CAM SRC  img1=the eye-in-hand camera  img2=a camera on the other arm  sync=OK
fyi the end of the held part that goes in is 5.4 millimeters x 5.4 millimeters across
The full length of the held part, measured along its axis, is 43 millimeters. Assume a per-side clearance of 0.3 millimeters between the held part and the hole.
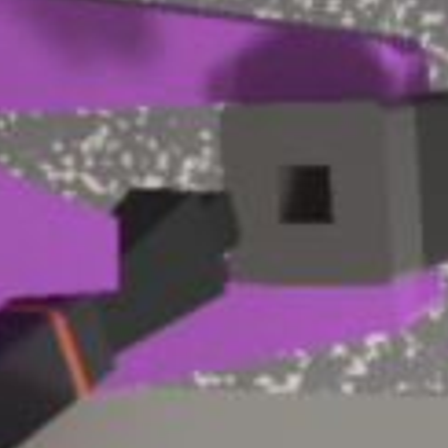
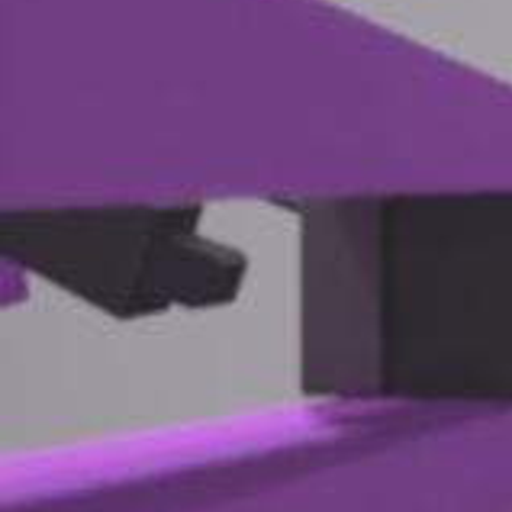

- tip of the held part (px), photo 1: (217, 210)
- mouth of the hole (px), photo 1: (304, 195)
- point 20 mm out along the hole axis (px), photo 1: (200, 219)
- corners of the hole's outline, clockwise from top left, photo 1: (276, 165), (329, 164), (333, 224), (280, 224)
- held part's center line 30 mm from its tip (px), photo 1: (16, 371)
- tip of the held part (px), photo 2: (230, 284)
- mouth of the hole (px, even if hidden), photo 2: (356, 285)
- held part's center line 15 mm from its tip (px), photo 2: (75, 229)
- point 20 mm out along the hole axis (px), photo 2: (156, 283)
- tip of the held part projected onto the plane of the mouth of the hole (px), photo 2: (330, 285)
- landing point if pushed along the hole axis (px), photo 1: (266, 199)

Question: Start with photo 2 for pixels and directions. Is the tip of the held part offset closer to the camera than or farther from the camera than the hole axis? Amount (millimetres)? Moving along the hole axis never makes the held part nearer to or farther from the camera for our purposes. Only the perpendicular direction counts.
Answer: closer, 4 mm

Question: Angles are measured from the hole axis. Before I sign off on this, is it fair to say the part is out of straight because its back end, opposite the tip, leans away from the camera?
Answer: No

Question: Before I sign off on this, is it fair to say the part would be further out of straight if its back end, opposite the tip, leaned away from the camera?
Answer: No

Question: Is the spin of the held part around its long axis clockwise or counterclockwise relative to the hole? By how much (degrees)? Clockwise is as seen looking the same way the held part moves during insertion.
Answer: 0 degrees

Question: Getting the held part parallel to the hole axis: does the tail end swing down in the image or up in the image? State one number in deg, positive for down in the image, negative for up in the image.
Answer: 19

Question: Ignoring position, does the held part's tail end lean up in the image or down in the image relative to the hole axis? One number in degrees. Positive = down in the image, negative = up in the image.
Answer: -19
